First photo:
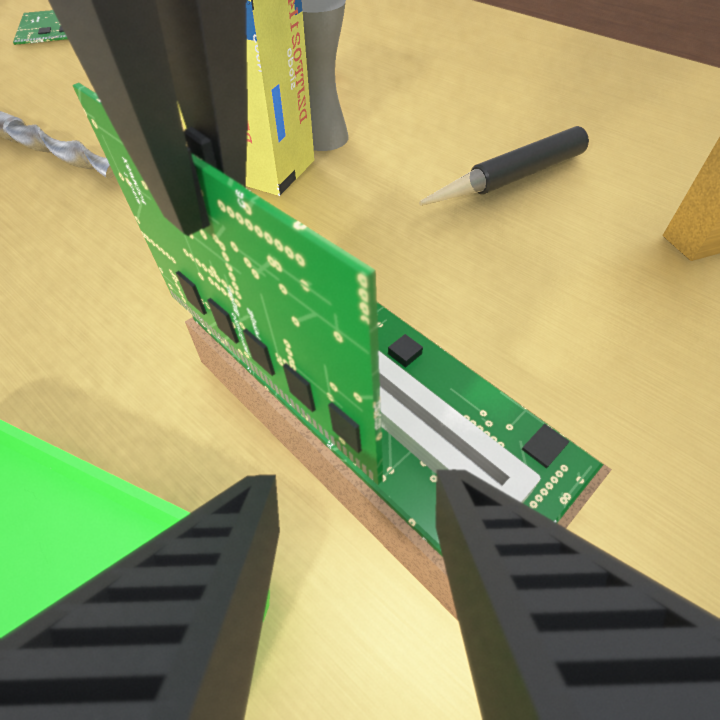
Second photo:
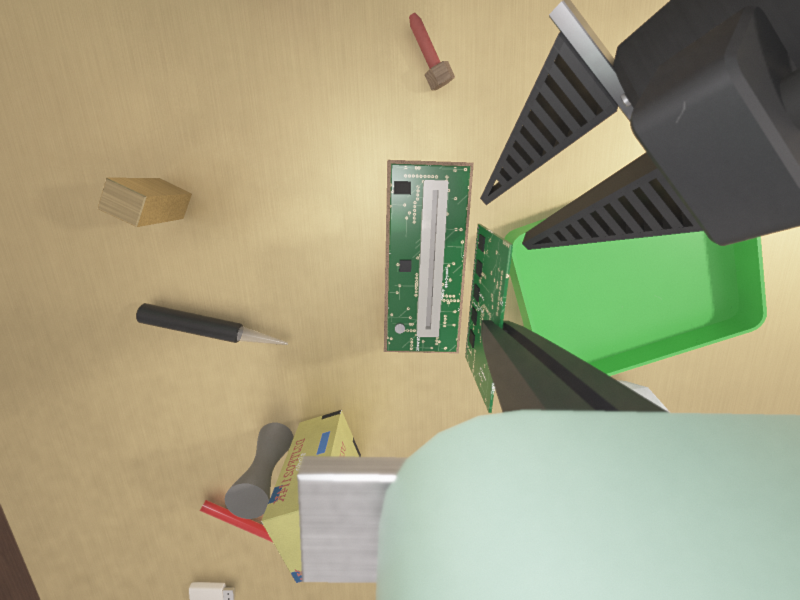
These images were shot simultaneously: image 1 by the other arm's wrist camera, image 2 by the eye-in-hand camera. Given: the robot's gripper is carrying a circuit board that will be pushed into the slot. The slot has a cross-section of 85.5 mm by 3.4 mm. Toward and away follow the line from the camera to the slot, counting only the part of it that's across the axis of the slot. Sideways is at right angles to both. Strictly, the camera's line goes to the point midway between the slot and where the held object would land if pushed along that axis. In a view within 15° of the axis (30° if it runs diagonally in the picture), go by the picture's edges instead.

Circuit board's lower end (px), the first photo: (261, 374)
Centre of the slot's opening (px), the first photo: (375, 376)
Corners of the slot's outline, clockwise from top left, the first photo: (272, 299), (281, 293), (509, 476), (500, 485)
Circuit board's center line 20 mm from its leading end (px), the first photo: (243, 320)
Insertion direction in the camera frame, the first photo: [0.00, 0.61, 0.79]
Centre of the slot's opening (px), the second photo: (431, 263)
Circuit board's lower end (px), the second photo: (472, 293)
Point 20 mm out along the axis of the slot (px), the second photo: (435, 270)
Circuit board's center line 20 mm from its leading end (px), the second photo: (479, 305)
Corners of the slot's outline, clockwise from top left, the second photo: (432, 190), (438, 190), (430, 328), (425, 328)
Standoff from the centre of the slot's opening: 7.8 mm
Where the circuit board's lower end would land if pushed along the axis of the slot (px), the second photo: (469, 290)
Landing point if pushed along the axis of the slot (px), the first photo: (266, 392)
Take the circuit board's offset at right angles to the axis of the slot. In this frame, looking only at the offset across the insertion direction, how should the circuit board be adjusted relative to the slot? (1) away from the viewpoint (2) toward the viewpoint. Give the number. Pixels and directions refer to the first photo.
1
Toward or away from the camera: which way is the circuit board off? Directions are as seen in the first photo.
Toward the camera
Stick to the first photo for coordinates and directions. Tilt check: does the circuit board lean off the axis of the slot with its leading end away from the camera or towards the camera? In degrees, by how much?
1 degree towards
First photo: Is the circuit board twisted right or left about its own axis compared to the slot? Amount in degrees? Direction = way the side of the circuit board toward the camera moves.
0 degrees
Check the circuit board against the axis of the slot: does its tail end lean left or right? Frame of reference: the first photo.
Left
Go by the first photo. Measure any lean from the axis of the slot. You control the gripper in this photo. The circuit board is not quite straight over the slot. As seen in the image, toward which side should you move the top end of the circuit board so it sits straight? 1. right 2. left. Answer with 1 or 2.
1
